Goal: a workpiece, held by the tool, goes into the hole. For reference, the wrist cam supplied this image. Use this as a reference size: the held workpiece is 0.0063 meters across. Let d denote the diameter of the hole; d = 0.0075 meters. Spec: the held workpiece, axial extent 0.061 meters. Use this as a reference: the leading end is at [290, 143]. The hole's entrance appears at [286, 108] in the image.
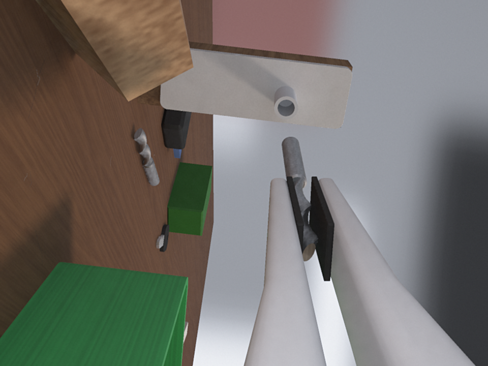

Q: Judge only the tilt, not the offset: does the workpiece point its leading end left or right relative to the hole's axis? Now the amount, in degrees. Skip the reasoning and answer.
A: 2° left
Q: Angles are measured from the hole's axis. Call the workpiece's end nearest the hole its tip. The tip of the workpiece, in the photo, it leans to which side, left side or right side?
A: left
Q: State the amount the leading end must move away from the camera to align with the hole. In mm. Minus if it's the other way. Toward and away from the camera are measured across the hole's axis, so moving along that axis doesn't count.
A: -1.0
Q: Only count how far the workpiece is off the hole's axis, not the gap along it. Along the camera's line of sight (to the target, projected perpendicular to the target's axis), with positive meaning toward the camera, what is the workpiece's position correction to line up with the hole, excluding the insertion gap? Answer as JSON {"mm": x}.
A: {"mm": 1.0}
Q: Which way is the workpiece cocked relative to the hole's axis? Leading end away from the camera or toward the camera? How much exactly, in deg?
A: 7° toward
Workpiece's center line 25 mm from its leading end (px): [296, 179]
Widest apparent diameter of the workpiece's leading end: 14 px
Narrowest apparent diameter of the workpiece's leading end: 12 px
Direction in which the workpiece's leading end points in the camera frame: [0.00, -0.53, 0.85]
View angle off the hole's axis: 16°
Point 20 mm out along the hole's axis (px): [287, 122]
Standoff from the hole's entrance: 42.7 mm
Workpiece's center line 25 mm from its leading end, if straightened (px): [292, 170]
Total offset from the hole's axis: 1.1 mm
